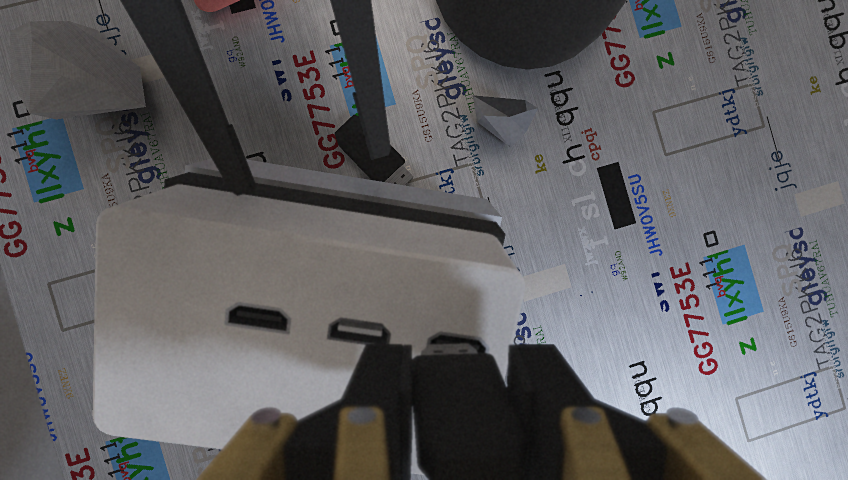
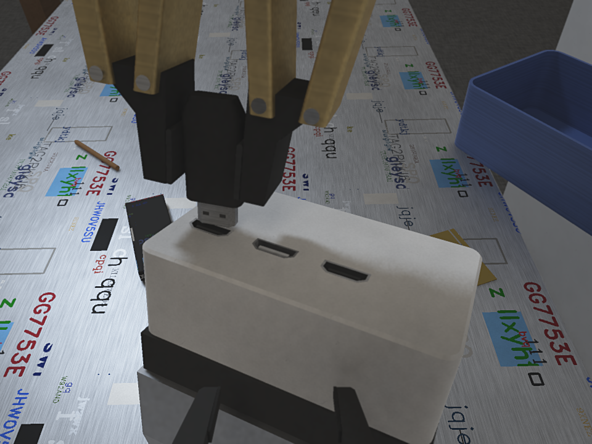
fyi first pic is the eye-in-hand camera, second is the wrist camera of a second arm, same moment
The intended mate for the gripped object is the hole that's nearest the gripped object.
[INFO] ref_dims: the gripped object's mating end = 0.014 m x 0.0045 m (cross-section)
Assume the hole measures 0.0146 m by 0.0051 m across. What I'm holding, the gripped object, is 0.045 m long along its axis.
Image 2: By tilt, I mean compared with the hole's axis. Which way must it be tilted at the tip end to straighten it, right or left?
left

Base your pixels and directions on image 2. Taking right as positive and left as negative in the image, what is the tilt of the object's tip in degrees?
2°

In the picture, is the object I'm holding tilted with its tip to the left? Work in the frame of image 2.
No

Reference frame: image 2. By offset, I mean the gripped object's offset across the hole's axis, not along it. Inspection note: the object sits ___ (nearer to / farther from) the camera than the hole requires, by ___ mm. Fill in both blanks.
Nearer to, 1 mm

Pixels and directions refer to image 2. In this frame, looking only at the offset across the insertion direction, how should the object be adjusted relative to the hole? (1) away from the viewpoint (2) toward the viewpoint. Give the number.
1

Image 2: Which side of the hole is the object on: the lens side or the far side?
the lens side

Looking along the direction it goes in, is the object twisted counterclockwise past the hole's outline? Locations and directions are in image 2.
Yes.

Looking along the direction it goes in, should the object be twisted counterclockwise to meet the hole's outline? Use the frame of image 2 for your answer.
No.

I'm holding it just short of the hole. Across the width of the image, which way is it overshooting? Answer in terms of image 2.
To the right.
